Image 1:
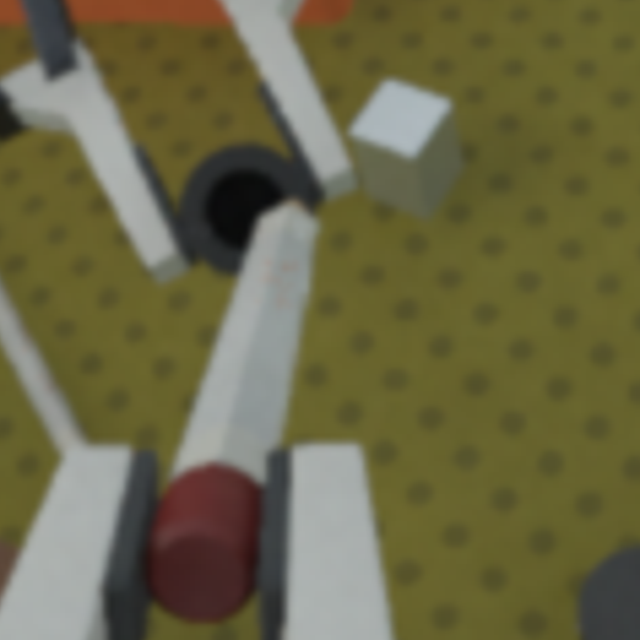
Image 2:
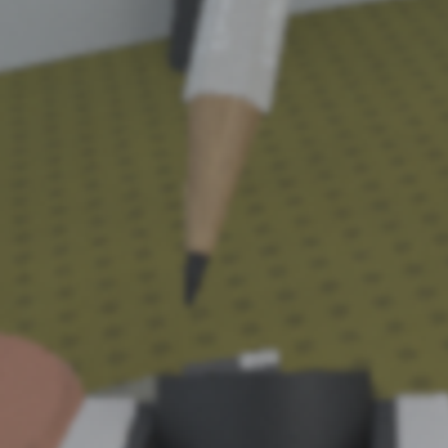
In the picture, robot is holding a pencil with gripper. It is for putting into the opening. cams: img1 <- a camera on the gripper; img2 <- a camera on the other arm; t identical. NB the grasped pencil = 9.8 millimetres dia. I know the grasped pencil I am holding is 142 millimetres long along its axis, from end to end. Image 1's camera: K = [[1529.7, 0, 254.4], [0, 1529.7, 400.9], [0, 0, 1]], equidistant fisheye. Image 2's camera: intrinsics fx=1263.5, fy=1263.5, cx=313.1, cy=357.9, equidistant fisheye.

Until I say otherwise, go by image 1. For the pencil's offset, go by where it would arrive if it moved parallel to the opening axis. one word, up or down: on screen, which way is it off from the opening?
up
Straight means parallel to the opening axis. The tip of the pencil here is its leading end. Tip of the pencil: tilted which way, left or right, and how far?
5° to the right
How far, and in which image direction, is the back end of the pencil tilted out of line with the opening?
5° to the left
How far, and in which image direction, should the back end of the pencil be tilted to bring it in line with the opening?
5° to the right
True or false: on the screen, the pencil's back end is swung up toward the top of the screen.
False
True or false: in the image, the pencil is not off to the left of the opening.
True
